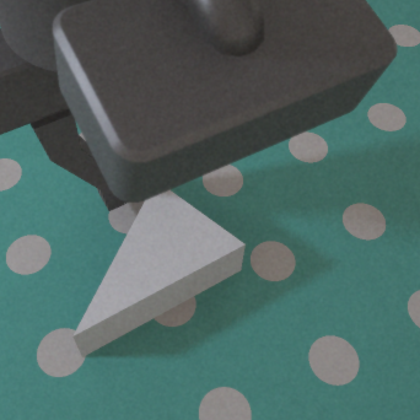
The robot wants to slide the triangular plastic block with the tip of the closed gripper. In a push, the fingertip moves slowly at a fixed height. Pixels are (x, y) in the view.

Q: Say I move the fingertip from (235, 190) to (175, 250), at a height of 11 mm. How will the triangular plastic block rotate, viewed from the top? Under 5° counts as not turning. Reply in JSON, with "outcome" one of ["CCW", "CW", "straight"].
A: {"outcome": "straight"}
